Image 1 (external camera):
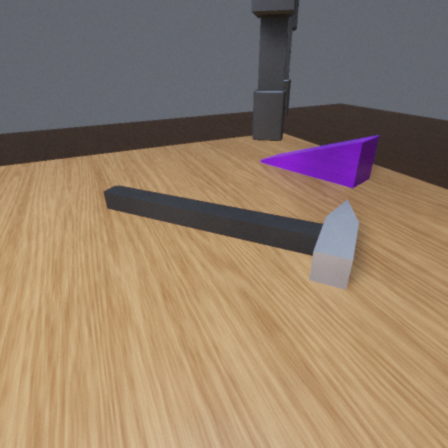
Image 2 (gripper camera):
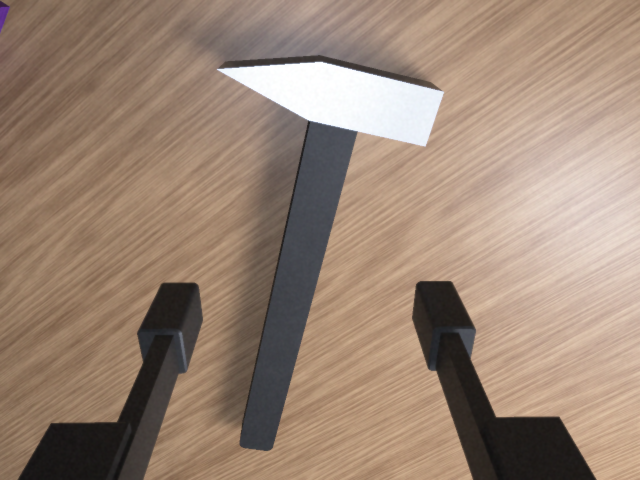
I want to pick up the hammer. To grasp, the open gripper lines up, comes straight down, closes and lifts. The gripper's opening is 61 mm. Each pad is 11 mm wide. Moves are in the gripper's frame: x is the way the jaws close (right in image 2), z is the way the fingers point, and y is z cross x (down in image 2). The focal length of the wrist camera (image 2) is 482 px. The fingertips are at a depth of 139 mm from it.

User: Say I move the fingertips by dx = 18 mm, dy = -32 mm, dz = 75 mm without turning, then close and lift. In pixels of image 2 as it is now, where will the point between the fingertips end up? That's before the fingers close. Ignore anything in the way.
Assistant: (352, 126)

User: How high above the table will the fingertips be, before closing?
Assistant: 3 mm

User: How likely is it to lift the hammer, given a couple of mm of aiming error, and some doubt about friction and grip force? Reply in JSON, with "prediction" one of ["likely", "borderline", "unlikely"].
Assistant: {"prediction": "likely"}

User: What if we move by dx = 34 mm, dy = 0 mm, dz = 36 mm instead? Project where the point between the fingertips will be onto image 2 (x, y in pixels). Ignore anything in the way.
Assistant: (404, 242)
